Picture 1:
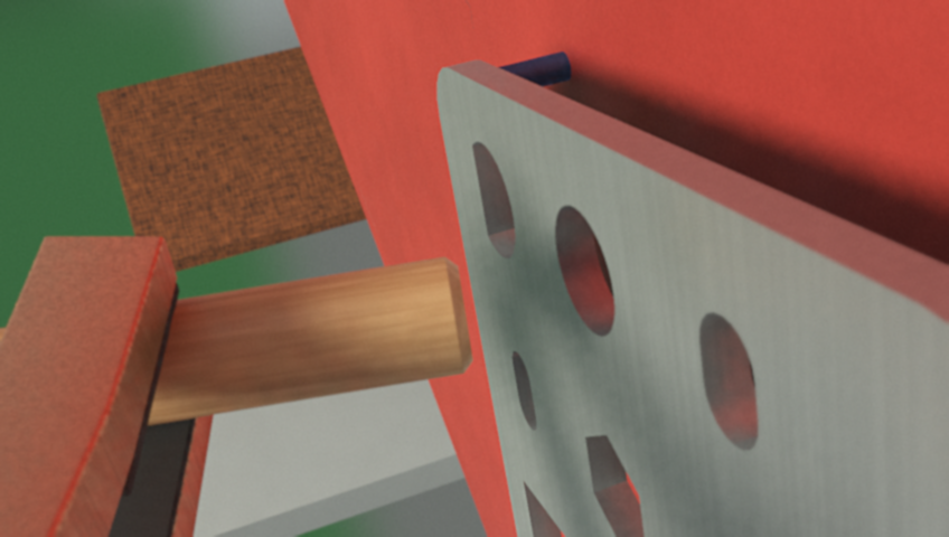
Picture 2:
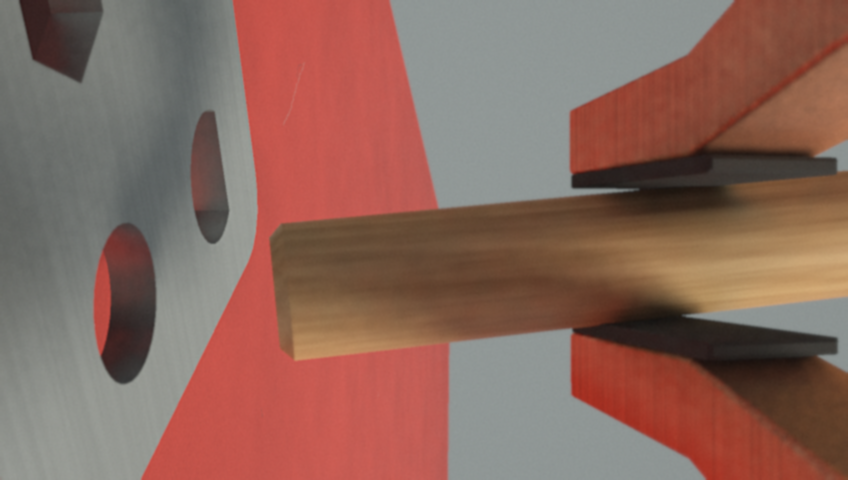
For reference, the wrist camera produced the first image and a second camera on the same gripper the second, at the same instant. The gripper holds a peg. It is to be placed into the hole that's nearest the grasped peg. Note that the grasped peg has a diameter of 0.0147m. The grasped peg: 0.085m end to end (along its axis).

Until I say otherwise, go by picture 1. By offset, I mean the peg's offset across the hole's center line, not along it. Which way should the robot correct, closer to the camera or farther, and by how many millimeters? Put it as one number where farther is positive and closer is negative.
-0.8 mm
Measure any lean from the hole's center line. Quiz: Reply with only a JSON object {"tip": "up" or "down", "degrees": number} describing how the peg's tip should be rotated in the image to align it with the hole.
{"tip": "up", "degrees": 8}
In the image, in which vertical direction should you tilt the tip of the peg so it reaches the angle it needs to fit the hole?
Up
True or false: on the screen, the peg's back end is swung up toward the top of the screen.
True
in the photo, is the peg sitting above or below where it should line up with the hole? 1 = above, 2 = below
2
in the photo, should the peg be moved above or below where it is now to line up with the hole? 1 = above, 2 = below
1
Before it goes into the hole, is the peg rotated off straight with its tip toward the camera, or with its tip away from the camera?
It's rotated with its tip toward the camera.
